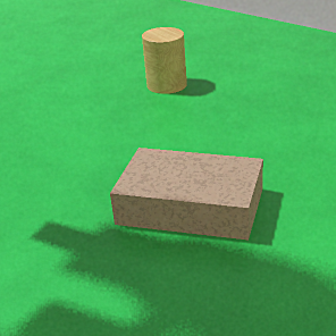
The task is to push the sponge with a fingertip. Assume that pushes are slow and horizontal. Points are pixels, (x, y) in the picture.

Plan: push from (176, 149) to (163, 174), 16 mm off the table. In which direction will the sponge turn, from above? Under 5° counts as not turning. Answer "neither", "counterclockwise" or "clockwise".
counterclockwise
